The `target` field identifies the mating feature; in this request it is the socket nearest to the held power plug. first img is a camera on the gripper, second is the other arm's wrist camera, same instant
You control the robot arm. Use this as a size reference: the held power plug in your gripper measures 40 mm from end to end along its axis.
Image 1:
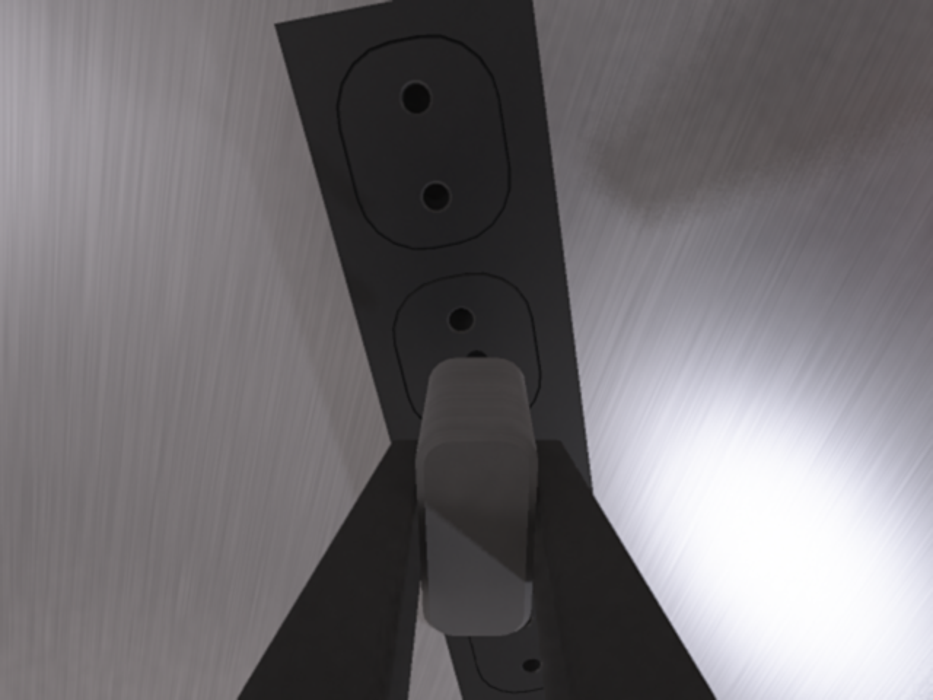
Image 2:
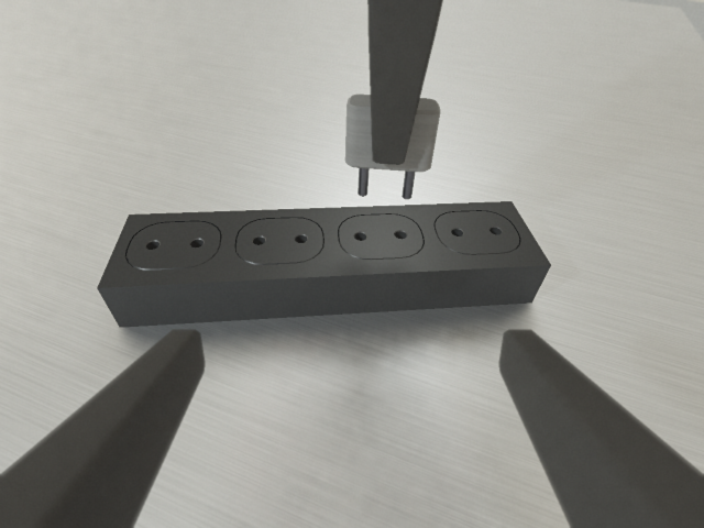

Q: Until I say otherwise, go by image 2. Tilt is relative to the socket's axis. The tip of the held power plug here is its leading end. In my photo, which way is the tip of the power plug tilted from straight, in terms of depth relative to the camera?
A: Toward the camera
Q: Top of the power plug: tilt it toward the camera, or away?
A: Toward
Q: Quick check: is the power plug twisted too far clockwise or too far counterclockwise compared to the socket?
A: clockwise
